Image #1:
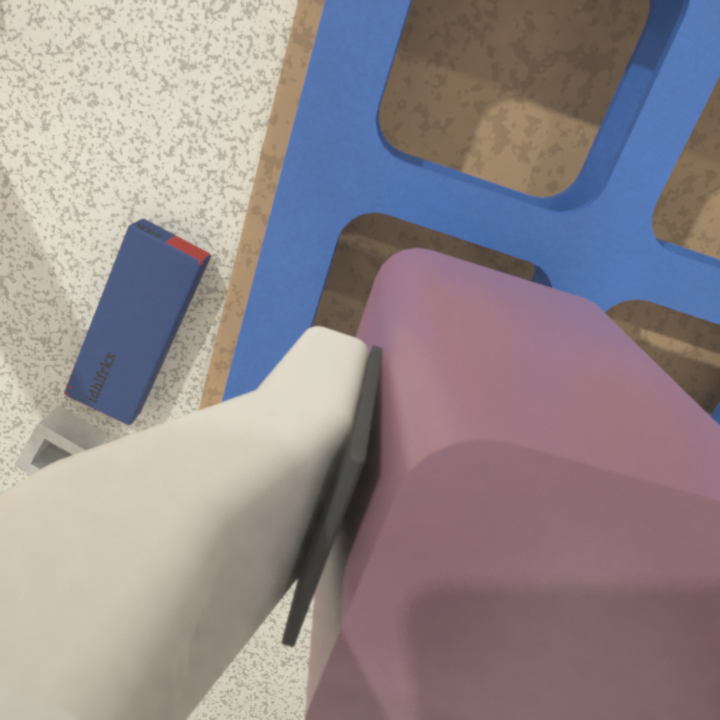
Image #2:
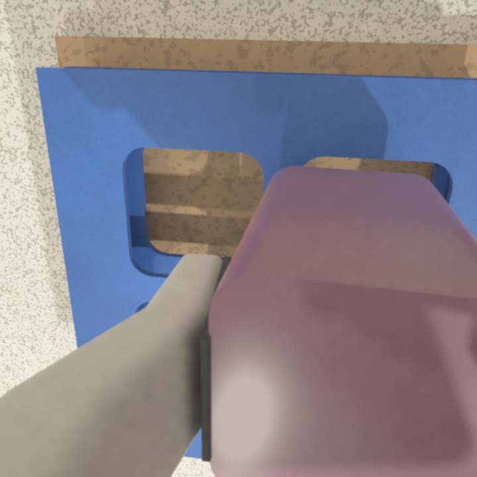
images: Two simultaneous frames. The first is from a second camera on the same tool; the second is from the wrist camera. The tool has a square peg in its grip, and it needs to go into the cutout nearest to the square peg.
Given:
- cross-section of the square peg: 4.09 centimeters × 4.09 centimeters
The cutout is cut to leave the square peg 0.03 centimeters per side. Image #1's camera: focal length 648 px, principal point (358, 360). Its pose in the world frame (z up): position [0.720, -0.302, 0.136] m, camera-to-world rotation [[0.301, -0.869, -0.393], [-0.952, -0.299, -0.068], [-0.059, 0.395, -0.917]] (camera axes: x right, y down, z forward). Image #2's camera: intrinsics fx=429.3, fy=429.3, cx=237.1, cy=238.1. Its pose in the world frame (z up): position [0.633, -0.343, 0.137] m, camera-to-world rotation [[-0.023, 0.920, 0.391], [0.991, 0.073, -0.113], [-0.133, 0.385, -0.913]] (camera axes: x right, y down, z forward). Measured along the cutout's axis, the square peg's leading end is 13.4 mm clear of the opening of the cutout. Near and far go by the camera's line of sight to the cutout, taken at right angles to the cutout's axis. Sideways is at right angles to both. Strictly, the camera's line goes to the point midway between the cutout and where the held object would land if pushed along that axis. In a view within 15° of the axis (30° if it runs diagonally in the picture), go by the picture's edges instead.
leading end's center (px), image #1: (462, 382)
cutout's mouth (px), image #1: (419, 339)
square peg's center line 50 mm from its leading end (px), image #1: (535, 593)
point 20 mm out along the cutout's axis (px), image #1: (423, 384)
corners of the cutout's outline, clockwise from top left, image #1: (348, 201), (565, 273), (480, 457), (288, 398)
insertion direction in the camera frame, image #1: [0.06, -0.39, 0.92]
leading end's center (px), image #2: (343, 246)
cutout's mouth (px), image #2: (366, 231)
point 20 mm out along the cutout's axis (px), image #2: (377, 261)
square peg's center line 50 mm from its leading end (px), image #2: (350, 376)
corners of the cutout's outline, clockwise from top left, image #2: (298, 155), (458, 163), (427, 300), (288, 288)
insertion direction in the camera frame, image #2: [0.13, -0.38, 0.91]
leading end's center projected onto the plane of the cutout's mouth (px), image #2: (338, 228)
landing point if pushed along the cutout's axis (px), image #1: (456, 352)

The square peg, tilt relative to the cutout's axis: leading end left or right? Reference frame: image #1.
left

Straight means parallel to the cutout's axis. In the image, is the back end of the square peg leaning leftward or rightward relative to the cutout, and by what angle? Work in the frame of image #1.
Rightward, 3°

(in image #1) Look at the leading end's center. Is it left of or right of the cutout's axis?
right

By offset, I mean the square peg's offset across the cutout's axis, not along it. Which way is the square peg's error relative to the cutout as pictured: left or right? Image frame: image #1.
Right

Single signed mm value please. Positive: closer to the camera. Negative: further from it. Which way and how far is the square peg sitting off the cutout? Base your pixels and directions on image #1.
-4

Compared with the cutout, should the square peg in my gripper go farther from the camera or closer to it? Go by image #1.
It should go closer to the camera.

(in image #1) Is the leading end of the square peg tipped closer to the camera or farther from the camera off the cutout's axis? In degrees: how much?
closer, 2°

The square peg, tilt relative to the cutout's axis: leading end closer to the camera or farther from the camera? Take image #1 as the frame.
closer

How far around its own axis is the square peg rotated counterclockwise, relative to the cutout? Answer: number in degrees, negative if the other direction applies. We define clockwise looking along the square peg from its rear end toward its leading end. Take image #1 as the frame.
0

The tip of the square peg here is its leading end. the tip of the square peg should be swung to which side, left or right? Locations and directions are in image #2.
left

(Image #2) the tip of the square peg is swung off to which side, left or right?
right
